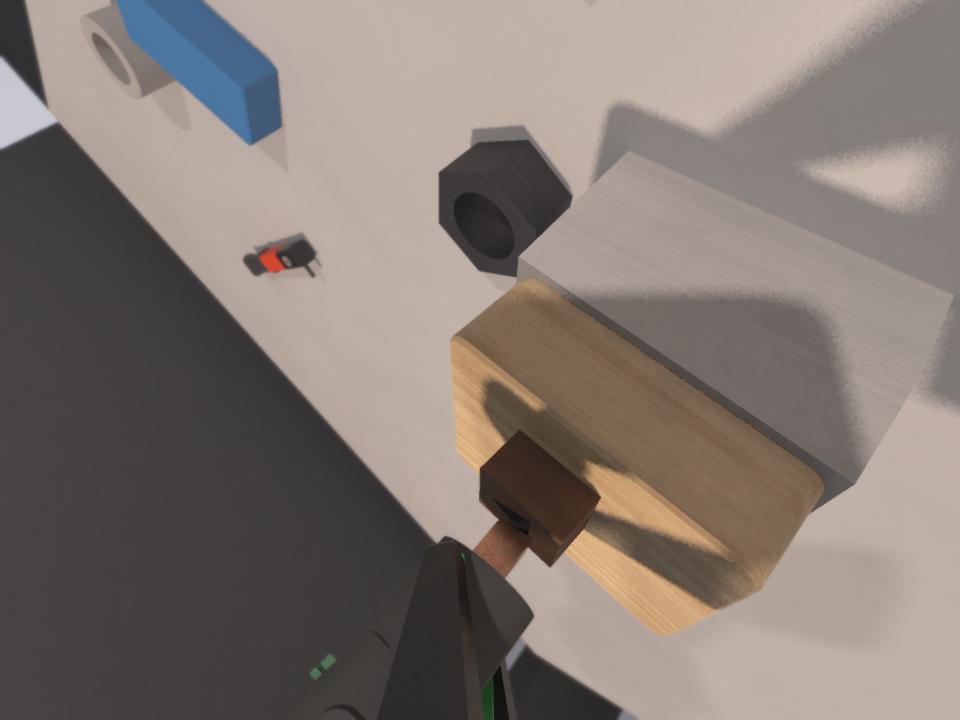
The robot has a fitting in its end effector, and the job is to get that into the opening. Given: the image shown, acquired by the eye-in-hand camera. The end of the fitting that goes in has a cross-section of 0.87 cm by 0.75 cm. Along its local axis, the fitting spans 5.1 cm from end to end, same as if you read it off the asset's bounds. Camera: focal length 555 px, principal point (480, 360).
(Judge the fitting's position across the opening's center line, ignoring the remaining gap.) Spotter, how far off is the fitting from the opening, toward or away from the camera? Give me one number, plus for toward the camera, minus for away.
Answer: -4.5 mm
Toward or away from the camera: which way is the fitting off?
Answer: Away from the camera
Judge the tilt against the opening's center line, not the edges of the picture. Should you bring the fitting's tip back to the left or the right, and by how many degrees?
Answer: The right, 4°
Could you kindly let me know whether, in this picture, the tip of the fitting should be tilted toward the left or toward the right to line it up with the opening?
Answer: The tip should be tilted toward the right.
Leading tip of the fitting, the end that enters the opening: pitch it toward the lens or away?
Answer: Toward the lens
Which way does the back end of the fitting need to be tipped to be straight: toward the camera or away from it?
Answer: The back end needs to be tipped away from the camera.
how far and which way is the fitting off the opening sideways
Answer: 2.4 mm right
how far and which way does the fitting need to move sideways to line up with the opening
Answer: 2.4 mm left
